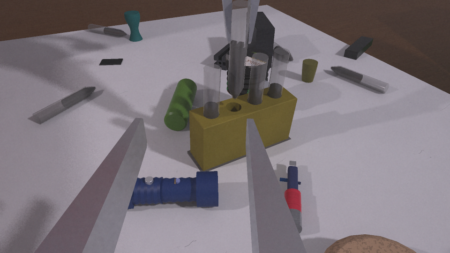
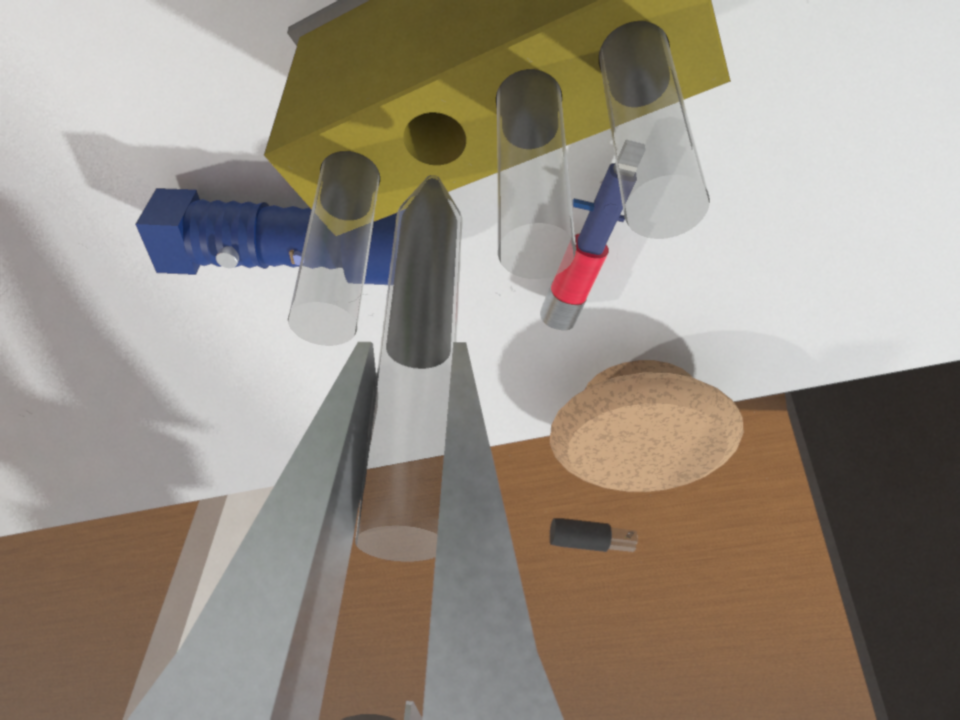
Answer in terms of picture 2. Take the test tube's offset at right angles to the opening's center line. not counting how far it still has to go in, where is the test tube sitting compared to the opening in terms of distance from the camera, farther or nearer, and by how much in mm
farther, 2.4 mm
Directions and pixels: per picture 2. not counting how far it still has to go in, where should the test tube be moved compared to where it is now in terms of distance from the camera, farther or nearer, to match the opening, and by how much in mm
nearer, 2.4 mm
